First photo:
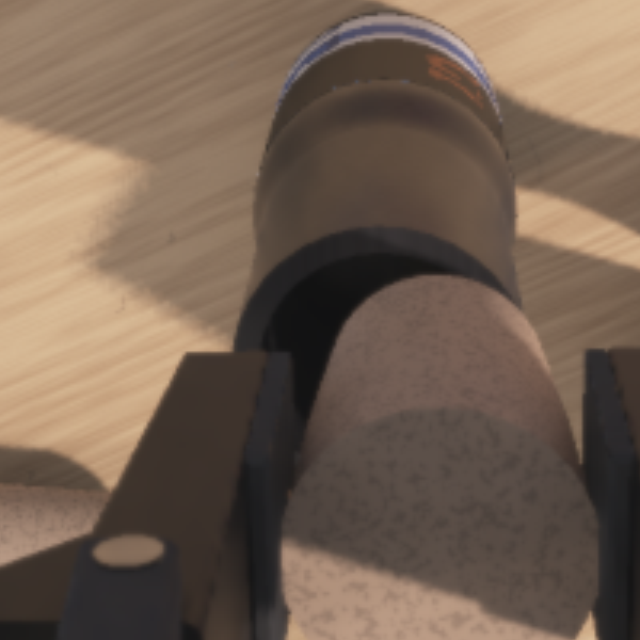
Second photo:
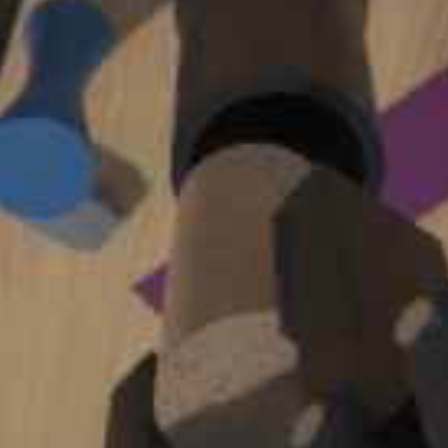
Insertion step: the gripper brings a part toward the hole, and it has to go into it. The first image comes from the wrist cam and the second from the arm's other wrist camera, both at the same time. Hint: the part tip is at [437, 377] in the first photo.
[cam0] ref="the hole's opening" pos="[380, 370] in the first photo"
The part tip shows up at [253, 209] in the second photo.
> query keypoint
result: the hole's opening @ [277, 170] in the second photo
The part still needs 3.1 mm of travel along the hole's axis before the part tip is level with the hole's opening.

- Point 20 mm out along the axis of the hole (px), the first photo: [378, 444]
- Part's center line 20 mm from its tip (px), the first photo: [438, 450]
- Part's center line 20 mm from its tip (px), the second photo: [258, 288]
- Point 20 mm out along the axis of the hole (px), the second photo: [280, 246]
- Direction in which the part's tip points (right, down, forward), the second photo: [0.00, -0.52, 0.85]
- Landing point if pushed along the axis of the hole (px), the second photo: [253, 199]
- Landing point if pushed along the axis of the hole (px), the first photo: [436, 367]
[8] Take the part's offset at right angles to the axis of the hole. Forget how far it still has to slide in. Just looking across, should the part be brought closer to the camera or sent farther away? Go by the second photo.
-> closer
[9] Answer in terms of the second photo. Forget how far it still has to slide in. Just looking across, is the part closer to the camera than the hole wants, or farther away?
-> farther away
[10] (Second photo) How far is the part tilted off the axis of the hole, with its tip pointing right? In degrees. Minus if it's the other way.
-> -1
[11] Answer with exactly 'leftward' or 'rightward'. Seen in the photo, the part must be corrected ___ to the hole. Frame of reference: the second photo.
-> rightward
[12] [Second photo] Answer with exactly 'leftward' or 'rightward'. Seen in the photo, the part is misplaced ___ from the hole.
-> leftward
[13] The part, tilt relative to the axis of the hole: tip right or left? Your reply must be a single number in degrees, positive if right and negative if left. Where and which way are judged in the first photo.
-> 1
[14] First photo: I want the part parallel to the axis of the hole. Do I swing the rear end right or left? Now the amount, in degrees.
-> Right, 1°
